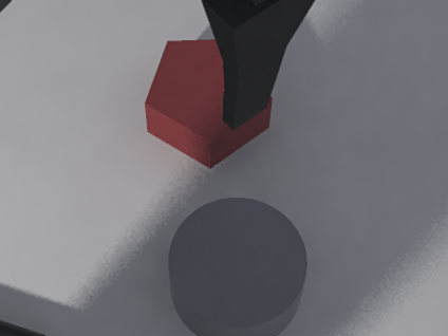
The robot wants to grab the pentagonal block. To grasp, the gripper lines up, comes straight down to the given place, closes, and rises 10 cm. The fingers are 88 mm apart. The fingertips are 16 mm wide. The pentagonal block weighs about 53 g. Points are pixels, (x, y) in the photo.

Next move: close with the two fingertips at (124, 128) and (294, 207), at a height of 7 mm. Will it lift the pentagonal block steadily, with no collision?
No.
